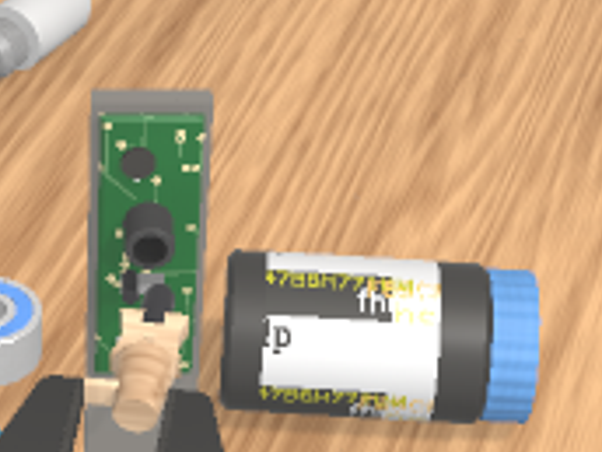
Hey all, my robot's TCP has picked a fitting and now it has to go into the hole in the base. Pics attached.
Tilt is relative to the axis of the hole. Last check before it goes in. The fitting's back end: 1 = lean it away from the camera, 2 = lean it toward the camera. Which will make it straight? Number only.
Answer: 2
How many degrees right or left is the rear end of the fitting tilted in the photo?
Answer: 11° left.
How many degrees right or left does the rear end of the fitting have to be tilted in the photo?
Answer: 11° right.
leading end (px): [160, 291]
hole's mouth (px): [150, 250]
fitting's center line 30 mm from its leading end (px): [138, 397]
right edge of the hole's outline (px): [167, 249]
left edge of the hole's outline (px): [132, 251]
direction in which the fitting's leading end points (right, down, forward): [0.12, -0.61, 0.78]
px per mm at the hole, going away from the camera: 3.9
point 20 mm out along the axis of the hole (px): [154, 311]
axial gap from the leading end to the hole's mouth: 13.4 mm
